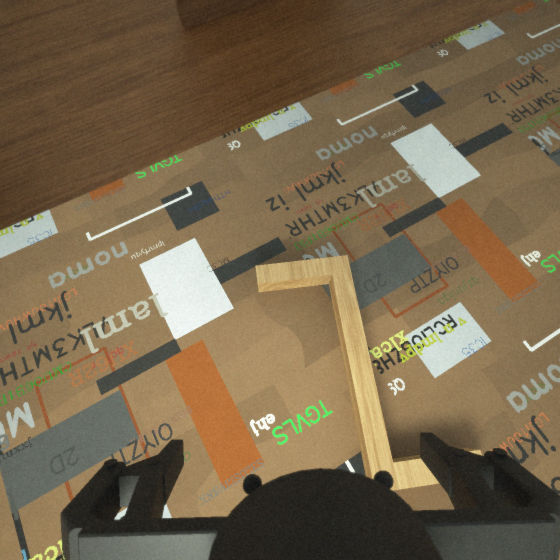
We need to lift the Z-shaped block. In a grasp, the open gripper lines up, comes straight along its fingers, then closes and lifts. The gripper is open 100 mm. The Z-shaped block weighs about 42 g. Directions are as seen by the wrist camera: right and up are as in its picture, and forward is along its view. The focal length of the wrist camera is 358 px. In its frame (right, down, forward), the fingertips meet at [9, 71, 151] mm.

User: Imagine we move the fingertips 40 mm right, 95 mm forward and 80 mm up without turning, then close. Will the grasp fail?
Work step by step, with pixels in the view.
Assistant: Open fingertips: [279, 268] and [424, 265]
Their height above the table: 35 mm
Way in: clear.
Between the pads: nothing. They close 16 mm short of it.
Answer: Yes

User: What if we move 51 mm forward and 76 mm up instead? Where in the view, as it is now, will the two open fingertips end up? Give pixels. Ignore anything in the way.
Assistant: [207, 273] and [385, 269]

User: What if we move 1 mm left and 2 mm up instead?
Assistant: [180, 447] and [416, 440]
